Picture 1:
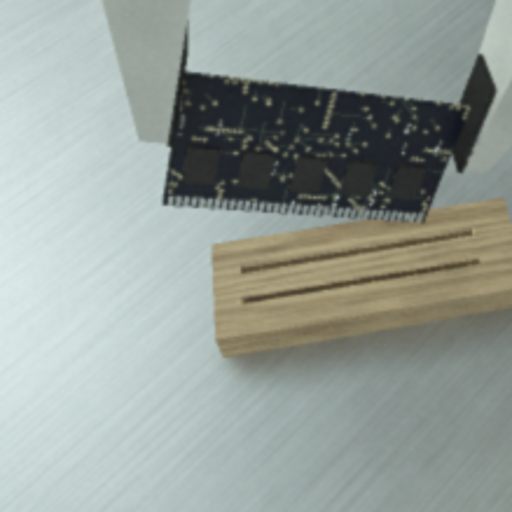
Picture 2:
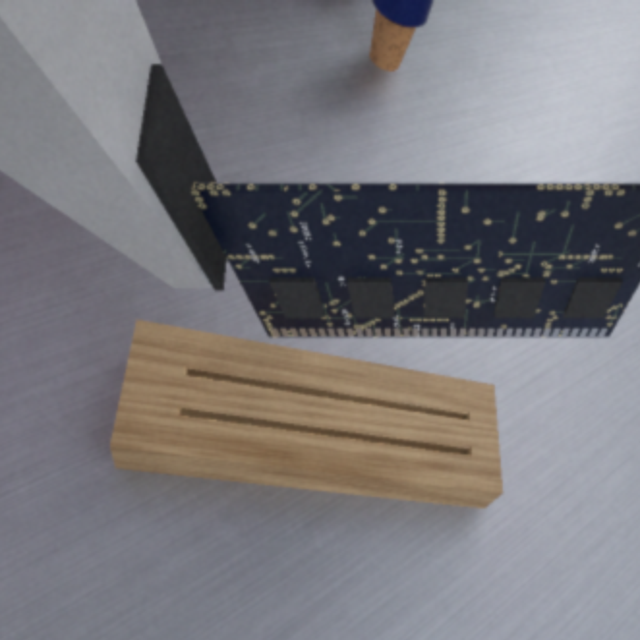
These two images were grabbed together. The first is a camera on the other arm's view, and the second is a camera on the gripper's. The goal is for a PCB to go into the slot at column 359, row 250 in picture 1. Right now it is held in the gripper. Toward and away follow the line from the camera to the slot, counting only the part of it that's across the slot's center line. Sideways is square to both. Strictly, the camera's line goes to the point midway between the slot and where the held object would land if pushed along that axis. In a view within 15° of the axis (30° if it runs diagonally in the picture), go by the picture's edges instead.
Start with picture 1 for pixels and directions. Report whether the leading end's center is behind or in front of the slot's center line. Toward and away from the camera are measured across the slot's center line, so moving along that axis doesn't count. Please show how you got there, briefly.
Picture 1: leading end at (299, 213), slot at (359, 250)
Picture 2: leading end at (439, 334), slot at (336, 432)
Let g be the gap along the axis, d the offset away from picture 1's camera, and s the offset to the right in picture 1
s ≈ -15.2 mm
In picture 1 it looks 13.3 mm out along the axis: 0.54 g + 0.84 d + 0.04 s = 13.3
In picture 2 it looks 28.7 mm out along the axis: 0.5 g - 0.8 d - 0.33 s = 28.7
Solving: g = 36.4 mm, d = -6.8 mm
Answer: in front
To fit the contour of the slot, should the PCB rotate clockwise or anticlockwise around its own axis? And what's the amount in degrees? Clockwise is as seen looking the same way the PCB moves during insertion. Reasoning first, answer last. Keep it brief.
Across its leading end, its midline runs from (168, 204) to (418, 221)
Matched to the slot, that would run from (168, 204) to (418, 221)
So it's rolled about 0°
Answer: 0 deg
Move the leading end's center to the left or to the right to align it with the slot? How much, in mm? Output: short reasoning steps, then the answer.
Leading end at (299, 213), slot at (359, 250)
Gap along the axis ≈ 36.3 mm
Pushed straight in, it lands at (315, 278)
Its miss has a component of 48.5 px to the left
Scale that way ≈ 3.19 px/mm
Offset = 48.5 / 3.19 = 15.2 mm
Answer: 15.2 mm right
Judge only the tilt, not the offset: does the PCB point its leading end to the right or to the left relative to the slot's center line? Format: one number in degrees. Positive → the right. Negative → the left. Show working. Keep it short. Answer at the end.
Leading end at (299, 213)
30 mm back along its center line: (322, 132)
If it were straight, that would be at (283, 146)
The difference has a component of 40.9 px to the right
At about 3.91 px/mm, that's 40.9 / 3.91 = 10.5 mm
Its tail end leans asin(10.5 / 30) = 20° that way, so its leading end points to the left
Answer: -20
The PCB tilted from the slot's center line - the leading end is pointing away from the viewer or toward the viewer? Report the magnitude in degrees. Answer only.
8 deg toward
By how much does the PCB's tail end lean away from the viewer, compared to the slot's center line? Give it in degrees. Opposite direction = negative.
+8
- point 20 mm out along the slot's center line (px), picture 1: (353, 215)
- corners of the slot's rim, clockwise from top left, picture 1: (246, 266), (468, 230), (470, 235), (246, 271)
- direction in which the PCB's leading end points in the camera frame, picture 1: [-0.32, 0.72, 0.61]
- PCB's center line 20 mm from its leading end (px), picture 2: (440, 281)
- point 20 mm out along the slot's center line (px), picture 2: (354, 392)
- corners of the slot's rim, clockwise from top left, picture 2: (186, 407), (465, 447), (466, 453), (184, 414)
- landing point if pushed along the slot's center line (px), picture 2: (391, 414)
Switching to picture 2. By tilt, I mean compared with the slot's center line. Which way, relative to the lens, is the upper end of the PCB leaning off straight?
Toward the lens
